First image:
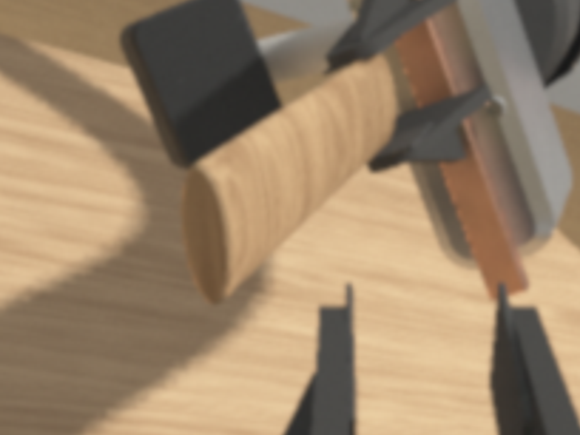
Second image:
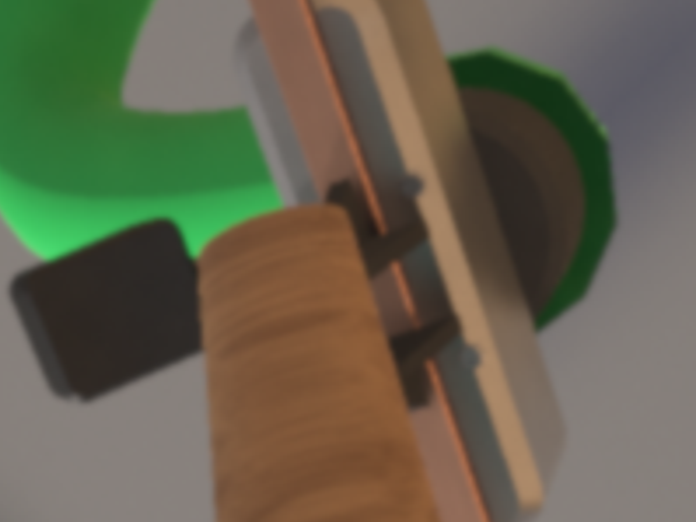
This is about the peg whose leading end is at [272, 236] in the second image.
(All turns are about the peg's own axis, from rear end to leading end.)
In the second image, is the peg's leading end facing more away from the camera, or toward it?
away
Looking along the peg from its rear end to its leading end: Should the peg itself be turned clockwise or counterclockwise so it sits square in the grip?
clockwise
